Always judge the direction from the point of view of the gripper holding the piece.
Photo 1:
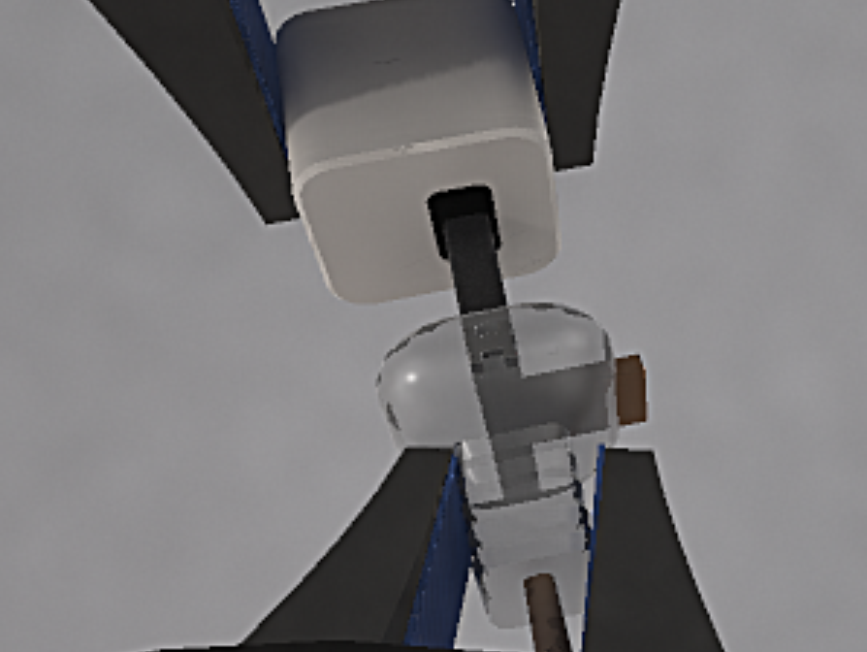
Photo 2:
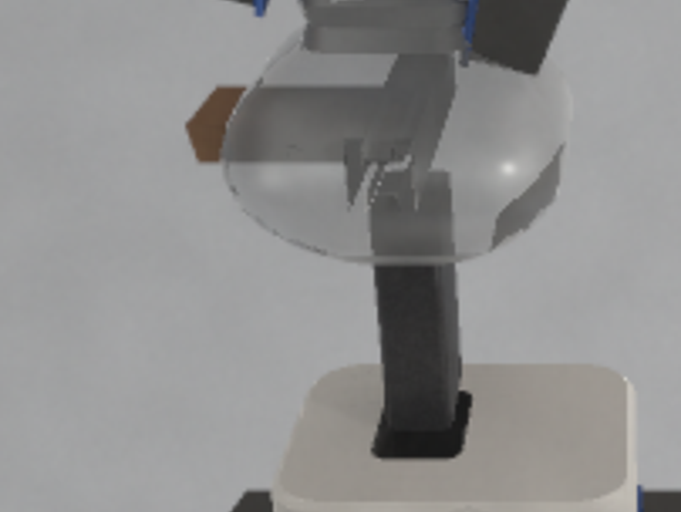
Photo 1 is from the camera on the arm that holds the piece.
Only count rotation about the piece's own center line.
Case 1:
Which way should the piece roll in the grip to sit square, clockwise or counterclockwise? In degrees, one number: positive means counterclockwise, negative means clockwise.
-0.9

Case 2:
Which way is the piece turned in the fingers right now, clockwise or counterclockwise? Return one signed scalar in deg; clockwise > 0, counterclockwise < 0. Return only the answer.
-0.9
